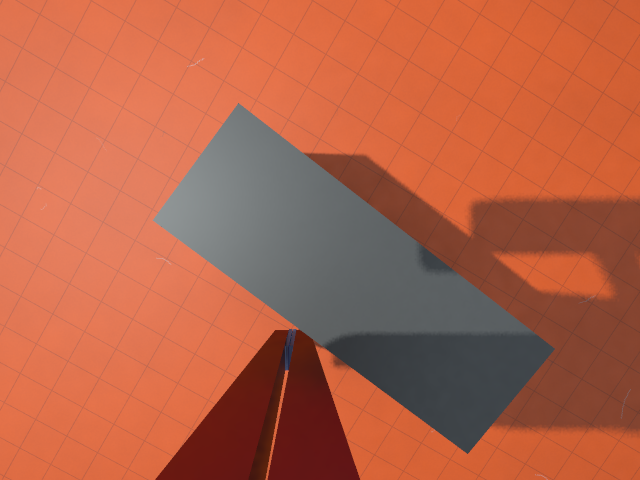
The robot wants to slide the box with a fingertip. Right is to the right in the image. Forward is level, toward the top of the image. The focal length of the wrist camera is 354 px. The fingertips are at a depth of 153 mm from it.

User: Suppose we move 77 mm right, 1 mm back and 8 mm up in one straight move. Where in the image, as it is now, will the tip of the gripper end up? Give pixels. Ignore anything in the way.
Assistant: [478, 347]

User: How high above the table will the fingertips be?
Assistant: 22 mm

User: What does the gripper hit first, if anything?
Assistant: The box
